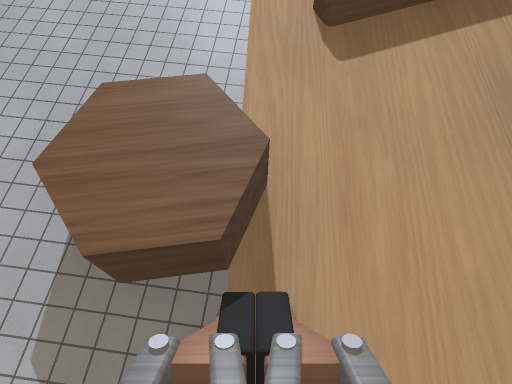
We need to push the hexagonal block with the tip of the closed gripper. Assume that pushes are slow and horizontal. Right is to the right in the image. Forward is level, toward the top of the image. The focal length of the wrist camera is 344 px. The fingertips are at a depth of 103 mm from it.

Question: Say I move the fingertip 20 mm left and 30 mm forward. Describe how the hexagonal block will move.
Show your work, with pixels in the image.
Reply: The push goes from [255, 315] to [196, 223].
In the image, it goes mostly up.
The center of mass is at [164, 175]. Projected to the push's height, it's at [168, 185].
The push's line passes through the center of mass.
Pushing up, through the center of mass, slides it with almost no turn.
Answer: It slides along with almost no turn.
